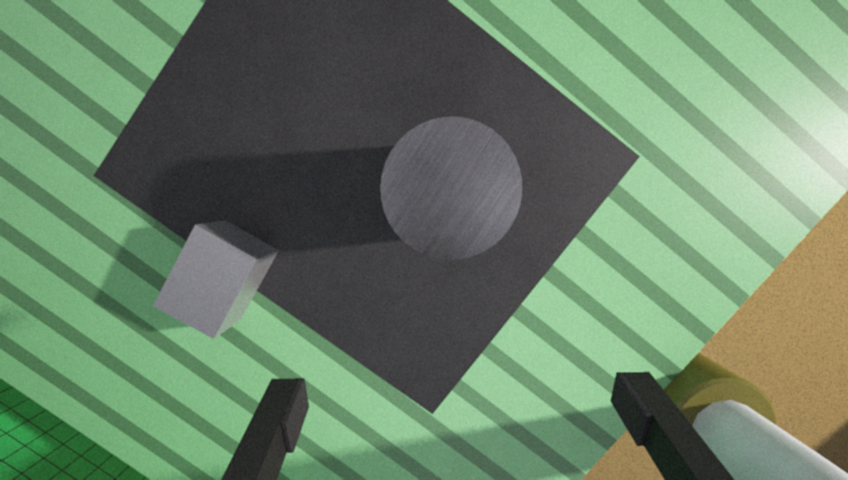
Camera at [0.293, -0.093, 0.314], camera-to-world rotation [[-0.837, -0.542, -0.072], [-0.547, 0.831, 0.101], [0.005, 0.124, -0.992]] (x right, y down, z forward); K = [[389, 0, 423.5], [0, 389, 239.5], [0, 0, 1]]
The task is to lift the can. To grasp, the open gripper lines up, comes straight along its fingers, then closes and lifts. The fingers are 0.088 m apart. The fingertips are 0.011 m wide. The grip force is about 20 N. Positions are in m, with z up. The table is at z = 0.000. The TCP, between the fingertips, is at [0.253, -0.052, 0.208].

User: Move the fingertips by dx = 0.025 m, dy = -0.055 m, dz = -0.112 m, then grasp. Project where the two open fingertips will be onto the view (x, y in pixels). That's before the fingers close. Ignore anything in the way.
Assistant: [379, 186] and [537, 183]

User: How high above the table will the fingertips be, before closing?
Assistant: 0.096 m

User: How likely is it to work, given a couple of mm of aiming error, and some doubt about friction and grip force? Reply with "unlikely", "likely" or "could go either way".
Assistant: likely
